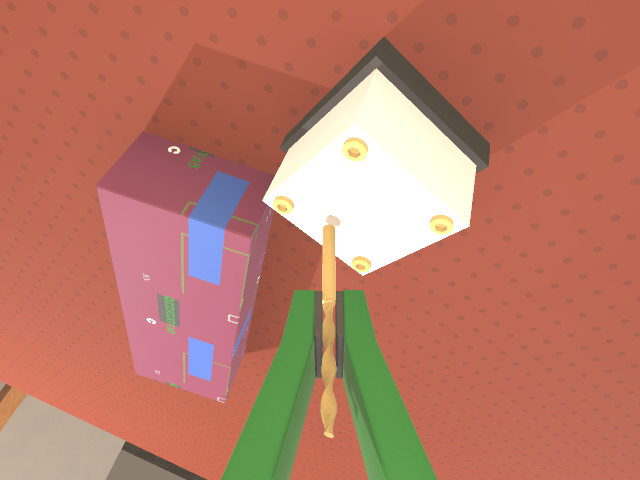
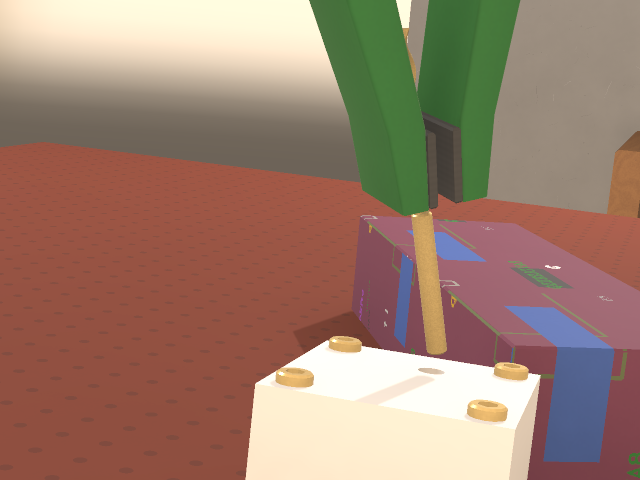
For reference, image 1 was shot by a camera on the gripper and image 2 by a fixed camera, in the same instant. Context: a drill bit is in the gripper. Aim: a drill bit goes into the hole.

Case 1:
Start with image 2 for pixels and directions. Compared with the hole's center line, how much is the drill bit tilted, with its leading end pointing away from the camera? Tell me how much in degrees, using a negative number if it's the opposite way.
10

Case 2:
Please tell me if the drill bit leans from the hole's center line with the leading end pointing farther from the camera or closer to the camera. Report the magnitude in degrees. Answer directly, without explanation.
10° farther

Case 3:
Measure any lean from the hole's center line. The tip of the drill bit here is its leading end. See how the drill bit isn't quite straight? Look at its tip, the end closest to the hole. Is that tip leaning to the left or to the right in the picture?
Right

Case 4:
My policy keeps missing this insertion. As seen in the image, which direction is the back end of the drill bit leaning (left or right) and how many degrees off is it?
Left, 12 degrees

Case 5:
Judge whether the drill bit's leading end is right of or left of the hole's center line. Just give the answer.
Right

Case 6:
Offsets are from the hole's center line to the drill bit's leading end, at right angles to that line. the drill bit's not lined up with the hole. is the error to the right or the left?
to the right
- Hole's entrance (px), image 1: x=332, y=220
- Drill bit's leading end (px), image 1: x=329, y=227
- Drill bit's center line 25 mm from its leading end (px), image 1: x=329, y=293
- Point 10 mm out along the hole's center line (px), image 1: x=324, y=244
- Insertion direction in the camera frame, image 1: [0.28, -0.74, 0.61]
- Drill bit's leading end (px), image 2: x=437, y=352
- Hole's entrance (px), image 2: x=431, y=371
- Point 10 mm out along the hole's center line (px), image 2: x=437, y=321
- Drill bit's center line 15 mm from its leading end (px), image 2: x=428, y=279
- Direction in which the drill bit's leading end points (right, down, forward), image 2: [0.13, 0.96, 0.25]
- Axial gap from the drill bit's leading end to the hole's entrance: 0.41 cm
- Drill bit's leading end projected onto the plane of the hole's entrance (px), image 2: x=434, y=372
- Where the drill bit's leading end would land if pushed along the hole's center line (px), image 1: x=332, y=218

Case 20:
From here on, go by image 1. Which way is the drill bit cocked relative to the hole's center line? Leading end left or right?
Left

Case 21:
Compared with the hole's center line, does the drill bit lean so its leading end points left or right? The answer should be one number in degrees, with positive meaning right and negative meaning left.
-15

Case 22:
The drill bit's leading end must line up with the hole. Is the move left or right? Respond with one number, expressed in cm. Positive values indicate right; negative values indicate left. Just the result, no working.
0.04

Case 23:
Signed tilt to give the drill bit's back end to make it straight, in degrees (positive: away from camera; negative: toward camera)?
+6°

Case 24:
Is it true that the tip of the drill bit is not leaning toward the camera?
Yes
